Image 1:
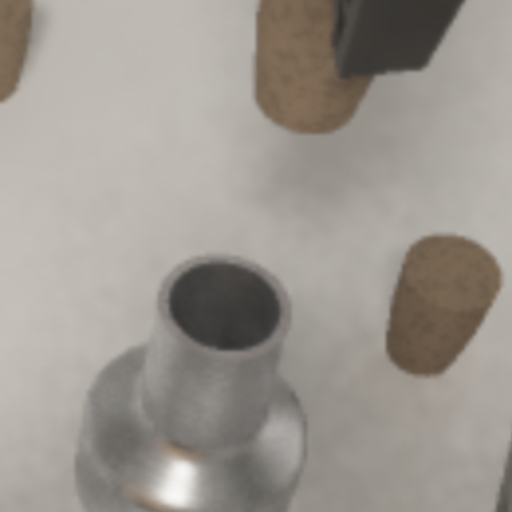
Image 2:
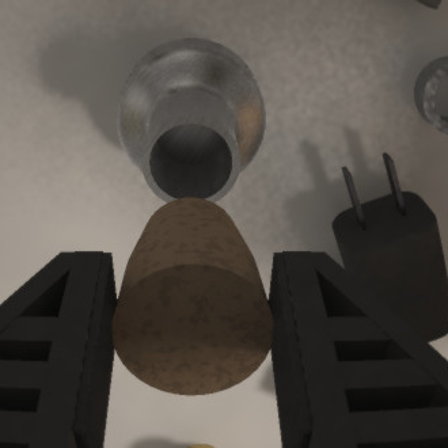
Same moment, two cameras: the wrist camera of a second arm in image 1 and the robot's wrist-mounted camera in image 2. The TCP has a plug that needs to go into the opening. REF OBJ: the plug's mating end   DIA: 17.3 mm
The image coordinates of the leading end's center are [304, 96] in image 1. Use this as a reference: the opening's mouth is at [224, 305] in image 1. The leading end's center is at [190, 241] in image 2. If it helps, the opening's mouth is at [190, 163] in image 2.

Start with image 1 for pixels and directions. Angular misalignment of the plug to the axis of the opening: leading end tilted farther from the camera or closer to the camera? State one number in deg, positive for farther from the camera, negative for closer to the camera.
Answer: 1
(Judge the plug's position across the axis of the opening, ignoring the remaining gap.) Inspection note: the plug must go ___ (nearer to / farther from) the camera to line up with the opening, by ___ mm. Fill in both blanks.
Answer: Nearer to, 1.1 mm
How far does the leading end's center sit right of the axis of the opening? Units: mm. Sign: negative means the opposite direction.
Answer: 3.7
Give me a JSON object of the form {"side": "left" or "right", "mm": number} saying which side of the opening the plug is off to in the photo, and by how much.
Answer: {"side": "right", "mm": 3.7}
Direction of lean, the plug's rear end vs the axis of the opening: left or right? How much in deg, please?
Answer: Right, 1°
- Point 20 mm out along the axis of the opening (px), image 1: [246, 216]
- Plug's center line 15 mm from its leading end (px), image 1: [330, 5]
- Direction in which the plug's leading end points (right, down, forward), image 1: [-0.10, 0.50, 0.86]
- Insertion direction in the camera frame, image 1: [-0.09, 0.52, 0.85]
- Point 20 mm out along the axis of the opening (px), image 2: [190, 201]
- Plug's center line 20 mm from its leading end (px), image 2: [192, 320]
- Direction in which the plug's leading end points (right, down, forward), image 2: [-0.01, -0.49, 0.87]
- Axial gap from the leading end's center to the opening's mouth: 43.0 mm
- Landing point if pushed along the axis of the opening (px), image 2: [191, 146]
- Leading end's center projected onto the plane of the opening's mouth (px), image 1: [249, 306]
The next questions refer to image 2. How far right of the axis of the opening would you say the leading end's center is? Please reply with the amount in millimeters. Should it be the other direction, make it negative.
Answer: 0.0
